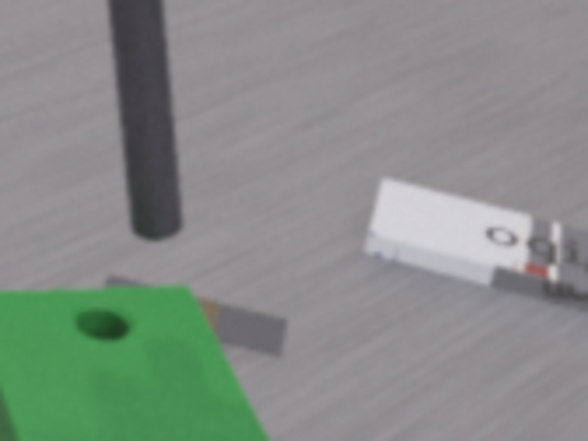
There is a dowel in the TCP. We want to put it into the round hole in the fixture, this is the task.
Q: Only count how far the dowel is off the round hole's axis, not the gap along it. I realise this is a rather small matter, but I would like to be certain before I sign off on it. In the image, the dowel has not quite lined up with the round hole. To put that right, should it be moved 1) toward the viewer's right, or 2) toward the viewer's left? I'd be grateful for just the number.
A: 2
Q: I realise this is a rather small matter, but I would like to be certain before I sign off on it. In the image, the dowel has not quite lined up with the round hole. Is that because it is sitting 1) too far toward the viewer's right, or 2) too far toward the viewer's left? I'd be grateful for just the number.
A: 1
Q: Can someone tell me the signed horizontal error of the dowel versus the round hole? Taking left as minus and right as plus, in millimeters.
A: +8.2 mm
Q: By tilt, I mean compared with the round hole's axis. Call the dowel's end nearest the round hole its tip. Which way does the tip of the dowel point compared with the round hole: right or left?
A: Right
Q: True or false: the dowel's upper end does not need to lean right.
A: false
